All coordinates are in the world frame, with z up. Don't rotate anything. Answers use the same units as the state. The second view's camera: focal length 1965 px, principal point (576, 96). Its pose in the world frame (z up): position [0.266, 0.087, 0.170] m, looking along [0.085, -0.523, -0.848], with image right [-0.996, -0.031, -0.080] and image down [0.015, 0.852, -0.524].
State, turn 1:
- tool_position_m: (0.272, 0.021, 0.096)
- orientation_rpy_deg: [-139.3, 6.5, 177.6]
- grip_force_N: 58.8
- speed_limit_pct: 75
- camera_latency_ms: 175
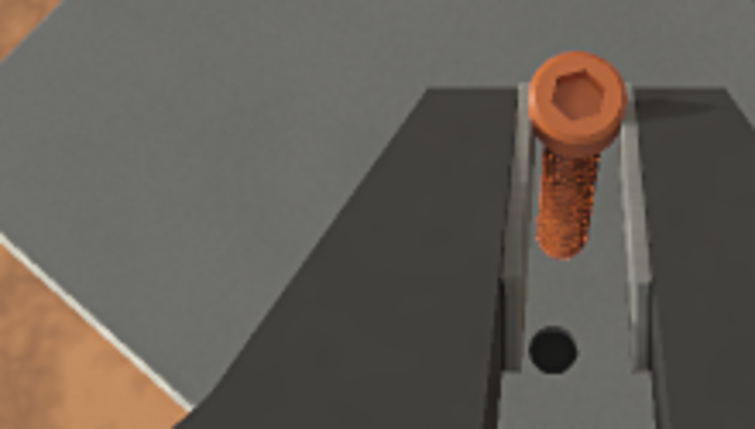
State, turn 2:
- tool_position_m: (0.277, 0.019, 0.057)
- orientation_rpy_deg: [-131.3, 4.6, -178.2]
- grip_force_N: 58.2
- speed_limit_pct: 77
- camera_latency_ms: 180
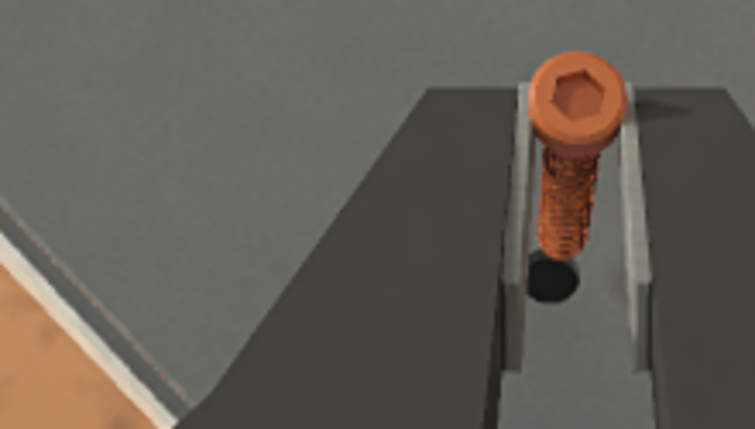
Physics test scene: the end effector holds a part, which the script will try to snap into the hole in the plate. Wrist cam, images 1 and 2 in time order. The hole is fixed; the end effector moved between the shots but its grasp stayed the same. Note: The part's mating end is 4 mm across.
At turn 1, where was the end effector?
(0.272, 0.021, 0.096)
